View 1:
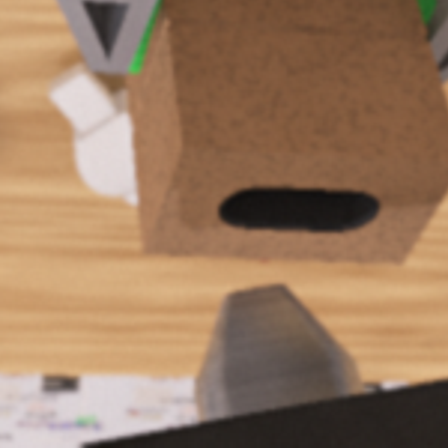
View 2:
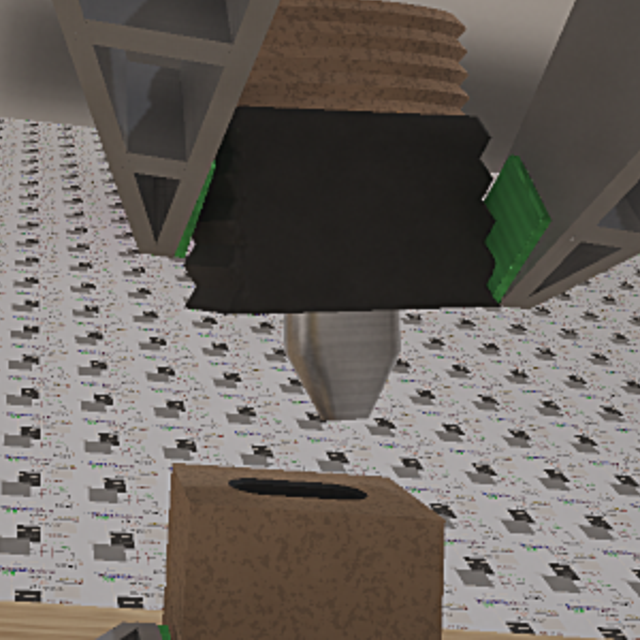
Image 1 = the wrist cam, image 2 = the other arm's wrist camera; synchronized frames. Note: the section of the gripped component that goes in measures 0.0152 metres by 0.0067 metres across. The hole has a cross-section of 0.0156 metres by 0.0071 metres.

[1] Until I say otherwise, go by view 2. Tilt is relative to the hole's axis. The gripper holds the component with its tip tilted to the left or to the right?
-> The tip is tilted to the right.
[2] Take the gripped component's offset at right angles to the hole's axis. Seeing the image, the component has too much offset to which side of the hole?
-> The right
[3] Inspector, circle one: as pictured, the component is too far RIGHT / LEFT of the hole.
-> Right
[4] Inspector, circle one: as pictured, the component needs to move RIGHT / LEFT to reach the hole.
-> Left
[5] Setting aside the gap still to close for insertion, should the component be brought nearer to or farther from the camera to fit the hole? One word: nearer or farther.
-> nearer
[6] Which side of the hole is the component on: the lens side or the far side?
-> the far side
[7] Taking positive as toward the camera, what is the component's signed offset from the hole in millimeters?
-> -2 mm
